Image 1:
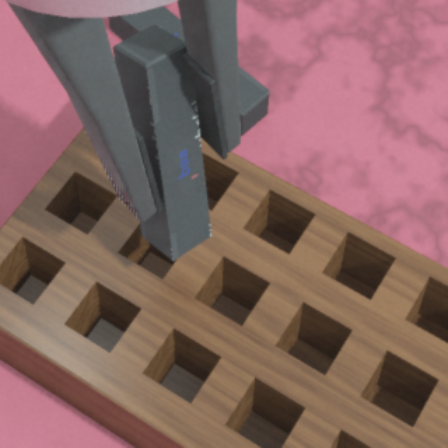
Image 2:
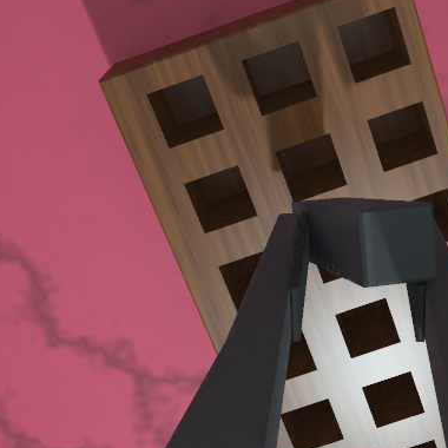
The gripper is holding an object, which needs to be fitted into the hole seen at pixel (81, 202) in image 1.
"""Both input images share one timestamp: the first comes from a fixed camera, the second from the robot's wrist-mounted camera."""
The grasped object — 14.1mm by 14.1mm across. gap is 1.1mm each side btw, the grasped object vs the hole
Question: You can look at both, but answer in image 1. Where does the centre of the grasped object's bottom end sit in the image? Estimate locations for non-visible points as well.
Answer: [177, 238]
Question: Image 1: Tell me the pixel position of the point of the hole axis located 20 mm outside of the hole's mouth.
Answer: [76, 168]
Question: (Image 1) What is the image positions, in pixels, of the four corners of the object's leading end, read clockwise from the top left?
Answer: [145, 238], [180, 216], [208, 237], [174, 260]
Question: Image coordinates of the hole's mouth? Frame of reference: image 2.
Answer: [279, 79]
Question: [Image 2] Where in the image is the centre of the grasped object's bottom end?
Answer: [319, 226]
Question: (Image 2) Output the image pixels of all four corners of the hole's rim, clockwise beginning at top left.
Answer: [241, 60], [298, 40], [317, 96], [261, 116]
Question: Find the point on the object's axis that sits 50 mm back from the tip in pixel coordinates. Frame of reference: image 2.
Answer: [372, 238]
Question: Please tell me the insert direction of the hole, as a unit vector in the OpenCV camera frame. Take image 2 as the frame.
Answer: [-0.06, -0.31, 0.95]
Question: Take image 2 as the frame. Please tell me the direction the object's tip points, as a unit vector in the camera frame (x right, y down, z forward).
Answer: [-0.19, 0.01, 0.98]
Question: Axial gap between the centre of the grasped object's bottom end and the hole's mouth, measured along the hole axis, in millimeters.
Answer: 19 mm
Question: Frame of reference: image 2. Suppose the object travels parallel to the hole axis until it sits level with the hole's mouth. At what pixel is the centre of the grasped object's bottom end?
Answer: [313, 202]
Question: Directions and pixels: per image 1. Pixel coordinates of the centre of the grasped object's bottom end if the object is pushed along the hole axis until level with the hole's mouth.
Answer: [177, 268]
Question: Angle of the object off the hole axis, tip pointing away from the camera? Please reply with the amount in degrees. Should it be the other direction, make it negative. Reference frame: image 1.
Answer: -19.7
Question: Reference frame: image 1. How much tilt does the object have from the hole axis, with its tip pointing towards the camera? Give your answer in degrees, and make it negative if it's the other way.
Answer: 19.7
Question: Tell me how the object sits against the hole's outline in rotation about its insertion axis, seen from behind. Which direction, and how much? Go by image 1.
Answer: Clockwise, 16.4 degrees
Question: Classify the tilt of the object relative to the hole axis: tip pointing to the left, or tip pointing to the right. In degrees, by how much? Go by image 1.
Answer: Right, 3.4°
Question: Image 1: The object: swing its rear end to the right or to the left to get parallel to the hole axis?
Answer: Right
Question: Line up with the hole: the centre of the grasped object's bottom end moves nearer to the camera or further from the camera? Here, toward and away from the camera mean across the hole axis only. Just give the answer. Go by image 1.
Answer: Further
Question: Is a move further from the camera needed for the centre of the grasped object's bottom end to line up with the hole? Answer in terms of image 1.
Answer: Yes
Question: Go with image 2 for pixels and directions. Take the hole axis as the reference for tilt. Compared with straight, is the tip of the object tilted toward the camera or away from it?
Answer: The tip is tilted 16.6° away from the camera.
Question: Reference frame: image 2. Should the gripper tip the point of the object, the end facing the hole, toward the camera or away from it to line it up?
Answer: Toward the camera
